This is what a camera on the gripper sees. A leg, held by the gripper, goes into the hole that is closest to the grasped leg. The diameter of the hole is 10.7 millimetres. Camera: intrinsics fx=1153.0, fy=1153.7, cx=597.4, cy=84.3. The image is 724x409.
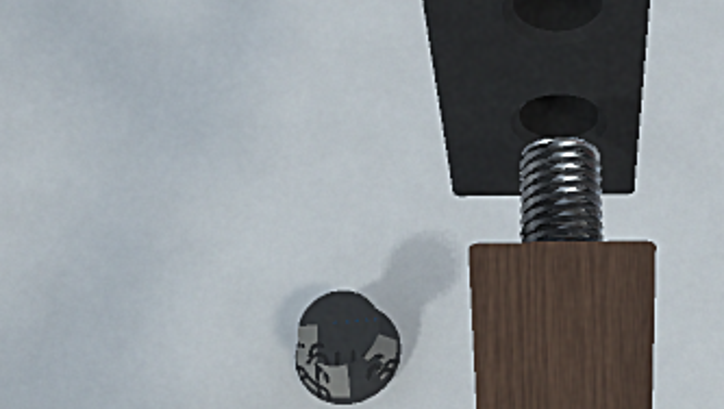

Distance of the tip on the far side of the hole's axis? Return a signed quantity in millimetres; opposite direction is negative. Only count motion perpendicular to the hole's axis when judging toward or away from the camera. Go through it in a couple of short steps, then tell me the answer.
Tip at (560, 155), hole at (559, 123)
Gap along the axis ≈ 9.4 mm
Pushed straight in, it lands at (560, 93)
Its miss has a component of 29.7 px closer to the camera
Scale that way ≈ 4.45 px/mm
Offset = 29.7 / 4.45 = 6.7 mm
Final answer: -6.7
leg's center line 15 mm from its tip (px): (561, 266)
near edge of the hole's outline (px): (559, 99)
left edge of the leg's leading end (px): (521, 155)
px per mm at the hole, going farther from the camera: 4.3
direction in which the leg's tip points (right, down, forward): [-0.03, -0.82, 0.57]
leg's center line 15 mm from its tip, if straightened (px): (560, 264)
